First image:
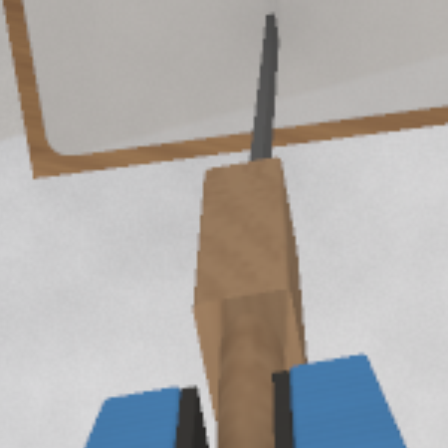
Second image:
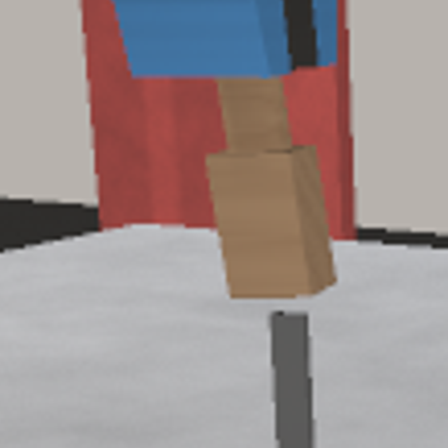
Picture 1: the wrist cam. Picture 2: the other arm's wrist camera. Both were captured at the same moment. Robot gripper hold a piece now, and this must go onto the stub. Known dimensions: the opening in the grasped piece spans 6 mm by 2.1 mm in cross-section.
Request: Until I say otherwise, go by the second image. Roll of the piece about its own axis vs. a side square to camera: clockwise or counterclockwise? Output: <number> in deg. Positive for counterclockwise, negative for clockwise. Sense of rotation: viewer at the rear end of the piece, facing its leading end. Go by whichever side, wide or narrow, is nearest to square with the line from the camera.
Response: -28
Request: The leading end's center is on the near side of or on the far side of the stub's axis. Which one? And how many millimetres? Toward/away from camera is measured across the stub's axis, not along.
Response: far side, 1 mm
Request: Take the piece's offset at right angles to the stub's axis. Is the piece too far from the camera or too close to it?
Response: Too far from the camera, by 1 mm.
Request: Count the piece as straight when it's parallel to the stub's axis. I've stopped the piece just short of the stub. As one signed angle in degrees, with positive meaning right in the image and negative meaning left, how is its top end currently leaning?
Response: -6°
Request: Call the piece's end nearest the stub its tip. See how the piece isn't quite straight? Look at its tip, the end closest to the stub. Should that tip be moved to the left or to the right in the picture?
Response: Left
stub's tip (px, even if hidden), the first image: x=258, y=187
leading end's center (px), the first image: x=251, y=210
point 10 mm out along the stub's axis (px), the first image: x=253, y=236
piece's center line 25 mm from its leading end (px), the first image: x=252, y=395
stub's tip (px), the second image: x=288, y=313
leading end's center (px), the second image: x=284, y=291
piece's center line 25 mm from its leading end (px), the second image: x=256, y=122
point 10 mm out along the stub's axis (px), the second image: x=285, y=247
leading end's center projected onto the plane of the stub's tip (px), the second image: x=285, y=312
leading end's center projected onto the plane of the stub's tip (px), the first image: x=252, y=195
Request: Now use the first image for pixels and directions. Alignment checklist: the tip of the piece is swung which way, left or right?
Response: left
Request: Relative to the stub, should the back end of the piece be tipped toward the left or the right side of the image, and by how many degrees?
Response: Toward the left side, 4 degrees
